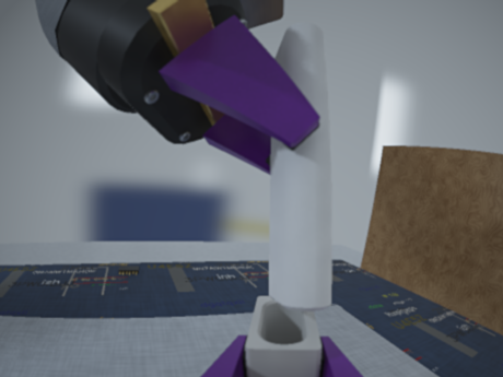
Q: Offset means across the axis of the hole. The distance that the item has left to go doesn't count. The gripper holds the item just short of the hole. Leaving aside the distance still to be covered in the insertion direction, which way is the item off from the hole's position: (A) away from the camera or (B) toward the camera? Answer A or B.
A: B
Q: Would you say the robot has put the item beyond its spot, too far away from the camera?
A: No
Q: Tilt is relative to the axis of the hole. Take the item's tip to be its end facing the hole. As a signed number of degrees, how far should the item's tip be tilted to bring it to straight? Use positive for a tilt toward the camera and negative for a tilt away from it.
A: -14°
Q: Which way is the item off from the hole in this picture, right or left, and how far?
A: Right, 4.2 mm
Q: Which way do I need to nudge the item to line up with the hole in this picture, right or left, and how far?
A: Left, 4.2 mm
